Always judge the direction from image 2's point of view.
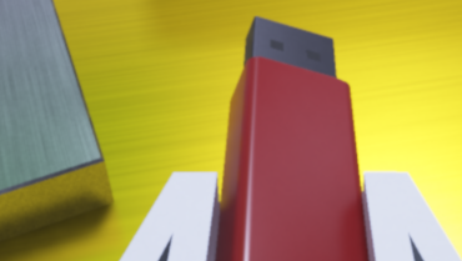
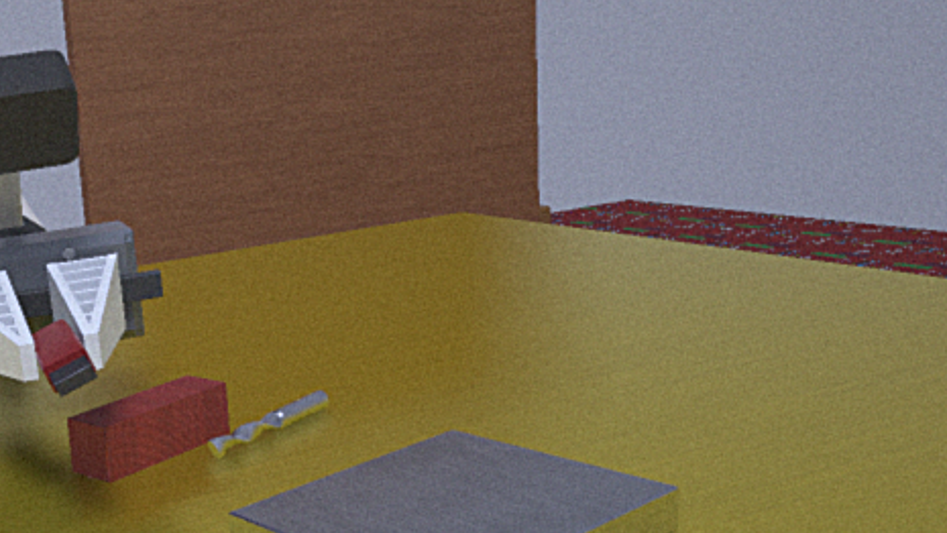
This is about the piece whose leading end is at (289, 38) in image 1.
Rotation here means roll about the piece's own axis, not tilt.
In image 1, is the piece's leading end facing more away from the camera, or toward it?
away
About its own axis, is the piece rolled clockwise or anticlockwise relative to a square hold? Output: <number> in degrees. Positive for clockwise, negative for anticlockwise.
-20
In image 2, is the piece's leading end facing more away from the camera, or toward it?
toward
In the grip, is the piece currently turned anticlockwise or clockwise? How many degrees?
anticlockwise, 20°
